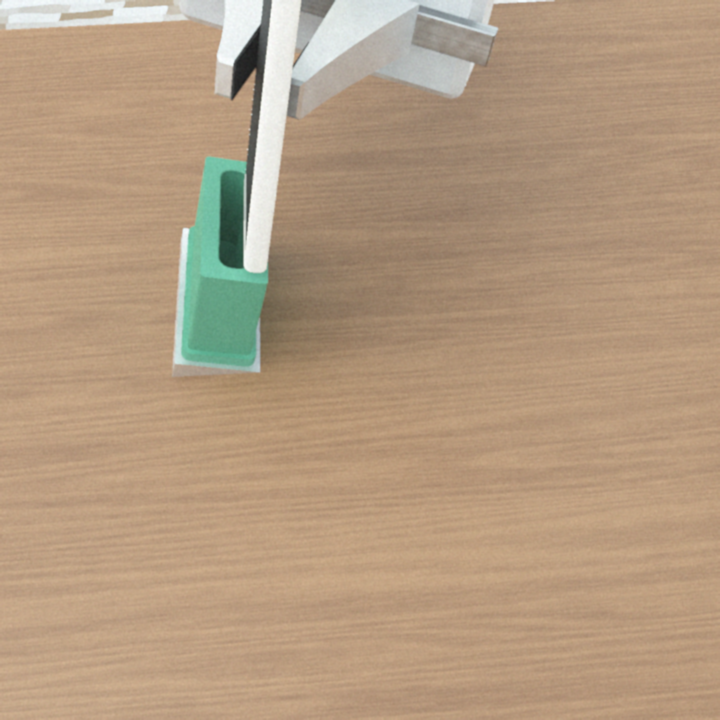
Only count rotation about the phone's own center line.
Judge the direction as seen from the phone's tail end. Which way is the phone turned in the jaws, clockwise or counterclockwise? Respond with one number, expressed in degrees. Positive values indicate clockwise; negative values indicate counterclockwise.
-21
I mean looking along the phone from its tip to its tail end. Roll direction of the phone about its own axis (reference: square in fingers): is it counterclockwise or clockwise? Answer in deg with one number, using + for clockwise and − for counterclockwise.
21
